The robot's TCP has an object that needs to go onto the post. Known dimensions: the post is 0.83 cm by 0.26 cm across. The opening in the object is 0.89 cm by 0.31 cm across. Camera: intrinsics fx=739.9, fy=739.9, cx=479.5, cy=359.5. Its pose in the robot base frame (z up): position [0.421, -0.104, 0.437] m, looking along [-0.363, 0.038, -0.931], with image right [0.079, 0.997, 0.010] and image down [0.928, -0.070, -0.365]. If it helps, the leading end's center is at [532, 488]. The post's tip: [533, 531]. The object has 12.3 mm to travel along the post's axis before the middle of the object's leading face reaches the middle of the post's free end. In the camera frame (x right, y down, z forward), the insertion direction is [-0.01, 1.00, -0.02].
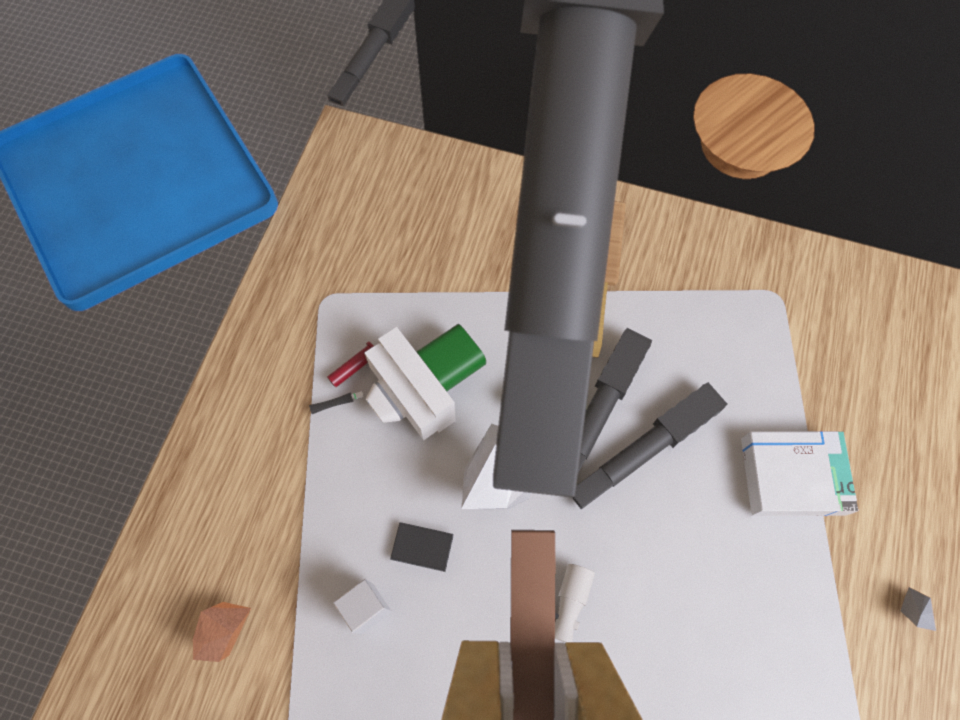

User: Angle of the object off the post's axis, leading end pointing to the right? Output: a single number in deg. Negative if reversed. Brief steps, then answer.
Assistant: Leading end at [532, 488]
50 mm back along its center line: [571, 156]
If it were straight, that would be at [534, 163]
The difference has a component of 36.1 px to the right
At about 6.66 px/mm, that's 36.1 / 6.66 = 5.4 mm
Its rear end leans asin(5.4 / 50) = 6° that way, so its leading end points to the left
=> -6
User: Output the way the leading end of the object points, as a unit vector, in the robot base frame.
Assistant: [0.88, -0.18, -0.44]
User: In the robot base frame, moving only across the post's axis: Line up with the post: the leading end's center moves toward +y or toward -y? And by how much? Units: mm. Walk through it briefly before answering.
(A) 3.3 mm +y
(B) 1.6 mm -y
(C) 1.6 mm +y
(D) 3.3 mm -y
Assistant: Move to the right ≈ 0.2 mm, along [0.11, 0.99, 0.07]
Move further from the camera ≈ 28.1 mm, along [-0.33, 0.11, -0.94]
y: 0.2 × 0.99 + 28.1 × 0.11 = 3.3 mm
=> A
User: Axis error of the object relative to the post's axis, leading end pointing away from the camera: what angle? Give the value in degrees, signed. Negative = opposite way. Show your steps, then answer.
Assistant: If it were straight, the object would be seen about 82° from end-on
It's seen about 76° from end-on
Its rear end leans 82 - 76 = 6° nearer to the camera, so its leading end points further from the camera
=> 6
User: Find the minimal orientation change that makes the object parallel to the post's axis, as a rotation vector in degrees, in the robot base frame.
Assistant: [1, -6, 5]
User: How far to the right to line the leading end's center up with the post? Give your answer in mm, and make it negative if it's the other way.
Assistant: 0.2
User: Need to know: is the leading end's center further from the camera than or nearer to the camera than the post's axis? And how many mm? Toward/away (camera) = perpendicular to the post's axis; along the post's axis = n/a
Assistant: Nearer, 28.1 mm
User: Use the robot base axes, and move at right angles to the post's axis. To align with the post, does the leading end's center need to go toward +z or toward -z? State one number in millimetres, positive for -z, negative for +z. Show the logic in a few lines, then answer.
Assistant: Move to the right ≈ 0.2 mm, along [0.11, 0.99, 0.07]
Move further from the camera ≈ 28.1 mm, along [-0.33, 0.11, -0.94]
z: 0.2 × 0.07 + 28.1 × -0.94 = -26.4 mm
=> 26.4
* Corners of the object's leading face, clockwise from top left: [491, 478], [570, 487], [575, 498], [492, 489]
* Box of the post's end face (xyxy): [510, 529, 555, 532]
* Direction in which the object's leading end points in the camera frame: [-0.11, 0.99, 0.08]
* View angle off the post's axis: 78°
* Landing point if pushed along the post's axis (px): [531, 569]
